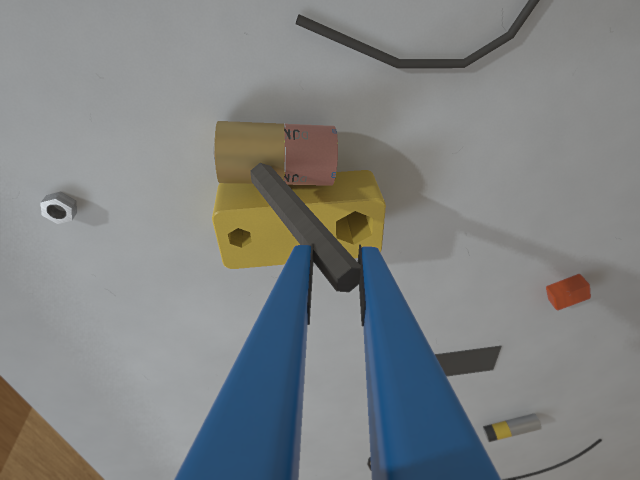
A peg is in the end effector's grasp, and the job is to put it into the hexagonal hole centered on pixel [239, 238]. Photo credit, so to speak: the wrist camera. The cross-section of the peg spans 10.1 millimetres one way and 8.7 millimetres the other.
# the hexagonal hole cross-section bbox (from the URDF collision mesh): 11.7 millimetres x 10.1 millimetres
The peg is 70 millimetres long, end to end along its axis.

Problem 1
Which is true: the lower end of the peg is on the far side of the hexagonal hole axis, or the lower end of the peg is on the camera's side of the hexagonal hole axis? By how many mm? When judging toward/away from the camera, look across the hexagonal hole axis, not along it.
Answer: 35 mm to the camera's side
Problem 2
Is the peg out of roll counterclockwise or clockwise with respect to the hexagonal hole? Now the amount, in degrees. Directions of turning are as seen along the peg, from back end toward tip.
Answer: 2° clockwise
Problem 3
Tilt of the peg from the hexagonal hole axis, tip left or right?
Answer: left
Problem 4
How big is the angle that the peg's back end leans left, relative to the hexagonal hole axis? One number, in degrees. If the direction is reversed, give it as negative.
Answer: -22
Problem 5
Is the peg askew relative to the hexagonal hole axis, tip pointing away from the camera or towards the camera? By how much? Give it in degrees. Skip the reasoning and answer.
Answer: 4° away
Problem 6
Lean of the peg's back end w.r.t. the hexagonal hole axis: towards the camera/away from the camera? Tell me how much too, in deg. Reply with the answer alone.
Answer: 4° towards
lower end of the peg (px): (260, 173)
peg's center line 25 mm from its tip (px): (285, 203)
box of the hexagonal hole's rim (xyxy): [227, 228, 251, 247]
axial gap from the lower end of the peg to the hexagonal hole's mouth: 2 mm
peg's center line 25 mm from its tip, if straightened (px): (259, 208)
